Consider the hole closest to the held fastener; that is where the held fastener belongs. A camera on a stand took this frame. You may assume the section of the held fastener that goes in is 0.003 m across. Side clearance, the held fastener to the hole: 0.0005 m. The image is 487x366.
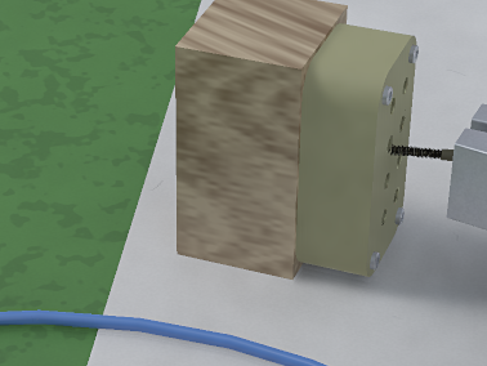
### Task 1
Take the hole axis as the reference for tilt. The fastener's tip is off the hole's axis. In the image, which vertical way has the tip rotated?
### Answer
Down
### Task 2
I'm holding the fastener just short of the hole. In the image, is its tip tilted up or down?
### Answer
Down
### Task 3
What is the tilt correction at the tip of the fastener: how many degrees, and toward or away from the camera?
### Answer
9° away from the camera
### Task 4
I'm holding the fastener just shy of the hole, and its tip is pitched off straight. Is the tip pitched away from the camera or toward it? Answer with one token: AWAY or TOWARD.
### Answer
TOWARD
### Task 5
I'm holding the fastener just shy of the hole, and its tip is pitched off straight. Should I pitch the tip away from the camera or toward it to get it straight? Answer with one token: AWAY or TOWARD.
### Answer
AWAY
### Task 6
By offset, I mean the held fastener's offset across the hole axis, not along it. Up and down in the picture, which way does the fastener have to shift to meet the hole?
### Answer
Up
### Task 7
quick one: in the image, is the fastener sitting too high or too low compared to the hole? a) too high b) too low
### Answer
b
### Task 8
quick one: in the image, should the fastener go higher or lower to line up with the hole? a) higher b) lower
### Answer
a
